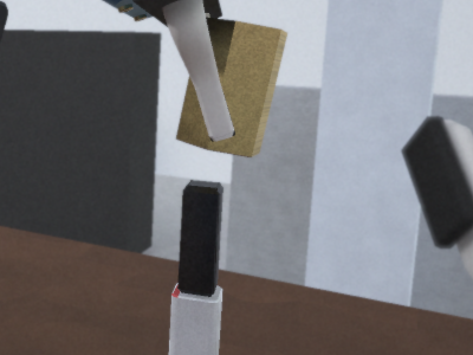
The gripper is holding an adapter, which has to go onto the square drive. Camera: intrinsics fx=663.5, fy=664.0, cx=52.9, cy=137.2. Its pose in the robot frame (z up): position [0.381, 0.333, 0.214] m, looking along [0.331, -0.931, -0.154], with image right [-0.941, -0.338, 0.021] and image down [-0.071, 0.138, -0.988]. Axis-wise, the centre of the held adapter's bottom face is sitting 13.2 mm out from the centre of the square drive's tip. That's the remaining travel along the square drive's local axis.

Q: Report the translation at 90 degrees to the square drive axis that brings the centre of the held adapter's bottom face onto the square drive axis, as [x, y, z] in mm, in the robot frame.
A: [3.9, 1.1, 0.0]
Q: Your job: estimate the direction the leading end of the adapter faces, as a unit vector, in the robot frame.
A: [0.15, 0.05, -0.99]
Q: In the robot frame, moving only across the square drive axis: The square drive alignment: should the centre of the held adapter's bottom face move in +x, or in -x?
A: +x
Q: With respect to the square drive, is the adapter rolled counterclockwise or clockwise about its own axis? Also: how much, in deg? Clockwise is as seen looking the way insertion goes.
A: Clockwise, 7.4°
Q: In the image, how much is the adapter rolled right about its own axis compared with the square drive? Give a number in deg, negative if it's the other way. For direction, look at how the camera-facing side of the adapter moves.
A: -7.4
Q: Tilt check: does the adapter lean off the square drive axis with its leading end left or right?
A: Left
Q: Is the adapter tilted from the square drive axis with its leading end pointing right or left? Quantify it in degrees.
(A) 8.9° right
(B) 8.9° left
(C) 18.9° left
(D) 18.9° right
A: B
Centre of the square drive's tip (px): (203, 183)
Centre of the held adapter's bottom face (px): (217, 146)
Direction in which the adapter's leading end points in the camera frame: [-0.18, 0.97, 0.16]
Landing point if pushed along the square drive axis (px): (215, 184)
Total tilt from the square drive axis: 9.1°
